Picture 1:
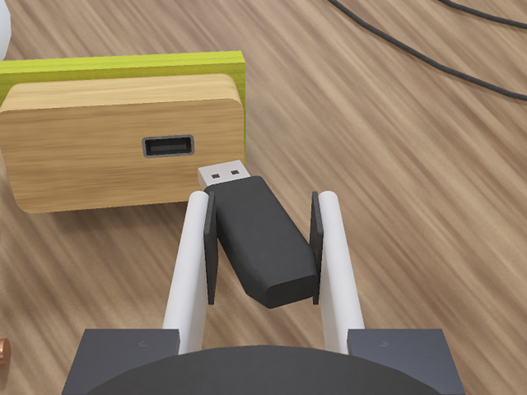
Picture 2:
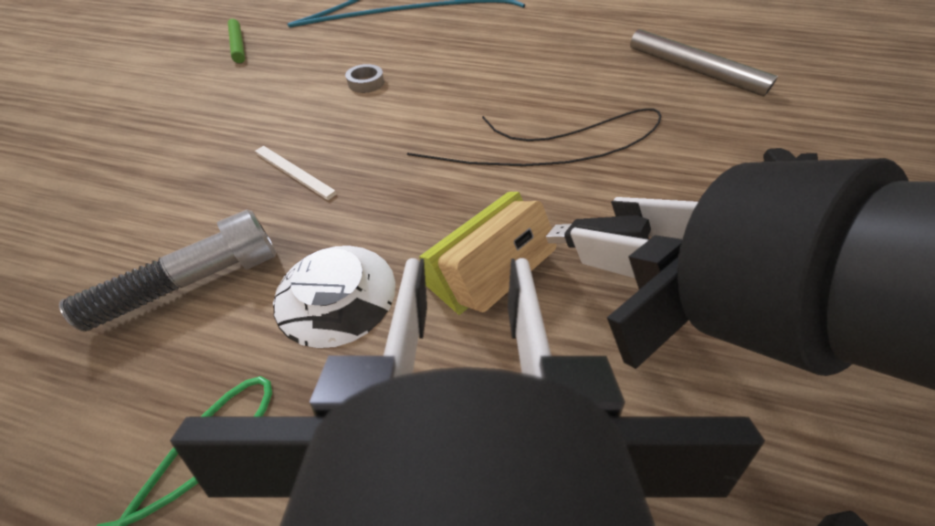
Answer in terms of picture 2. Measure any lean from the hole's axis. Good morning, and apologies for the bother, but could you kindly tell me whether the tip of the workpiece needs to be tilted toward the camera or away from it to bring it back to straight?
Away
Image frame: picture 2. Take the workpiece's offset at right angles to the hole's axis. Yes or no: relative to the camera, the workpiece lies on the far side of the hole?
Yes
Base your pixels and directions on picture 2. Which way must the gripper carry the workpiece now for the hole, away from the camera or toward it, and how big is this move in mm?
Toward the camera, 13.1 mm.
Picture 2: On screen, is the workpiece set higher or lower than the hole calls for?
higher
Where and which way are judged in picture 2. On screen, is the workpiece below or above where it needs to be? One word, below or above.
above
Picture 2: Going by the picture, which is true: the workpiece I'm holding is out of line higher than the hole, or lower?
higher
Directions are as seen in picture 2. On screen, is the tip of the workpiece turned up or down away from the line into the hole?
down
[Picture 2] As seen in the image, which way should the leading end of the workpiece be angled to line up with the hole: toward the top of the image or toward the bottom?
top
